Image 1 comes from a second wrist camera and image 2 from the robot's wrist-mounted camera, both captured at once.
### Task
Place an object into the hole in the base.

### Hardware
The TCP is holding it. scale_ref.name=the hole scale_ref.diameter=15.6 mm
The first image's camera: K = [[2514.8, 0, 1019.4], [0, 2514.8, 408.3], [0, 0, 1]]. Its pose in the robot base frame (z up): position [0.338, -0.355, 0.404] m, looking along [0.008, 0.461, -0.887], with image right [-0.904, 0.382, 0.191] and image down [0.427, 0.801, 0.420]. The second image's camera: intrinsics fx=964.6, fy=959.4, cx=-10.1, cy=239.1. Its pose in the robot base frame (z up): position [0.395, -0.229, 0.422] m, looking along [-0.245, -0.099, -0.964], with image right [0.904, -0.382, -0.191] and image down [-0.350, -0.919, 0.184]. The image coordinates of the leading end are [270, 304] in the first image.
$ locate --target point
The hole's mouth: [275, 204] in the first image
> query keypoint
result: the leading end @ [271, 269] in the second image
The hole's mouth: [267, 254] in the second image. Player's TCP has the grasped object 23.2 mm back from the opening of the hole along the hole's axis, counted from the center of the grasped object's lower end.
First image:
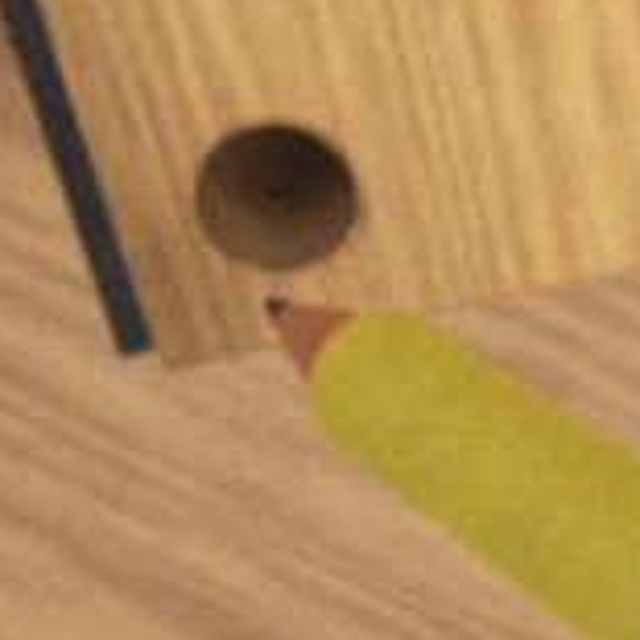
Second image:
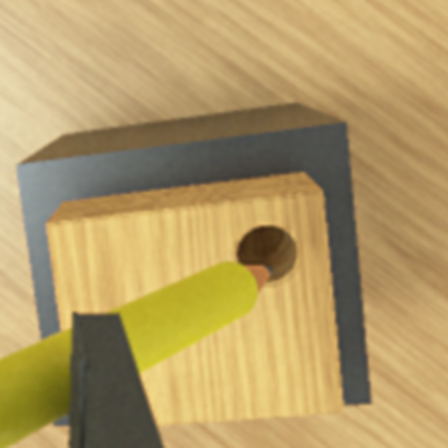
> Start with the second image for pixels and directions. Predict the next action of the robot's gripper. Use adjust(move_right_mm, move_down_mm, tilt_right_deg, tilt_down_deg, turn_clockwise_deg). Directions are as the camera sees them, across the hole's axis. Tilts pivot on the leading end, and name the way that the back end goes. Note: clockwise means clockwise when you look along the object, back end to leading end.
adjust(1.1, 1.0, 27, -1, 0)
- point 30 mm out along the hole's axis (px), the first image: [250, 324]
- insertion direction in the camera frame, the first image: [-0.19, -0.42, 0.89]
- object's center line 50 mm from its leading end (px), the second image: [172, 318]
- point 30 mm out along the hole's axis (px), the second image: [278, 280]
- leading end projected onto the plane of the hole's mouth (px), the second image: [263, 250]
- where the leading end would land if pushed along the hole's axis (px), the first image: [287, 213]
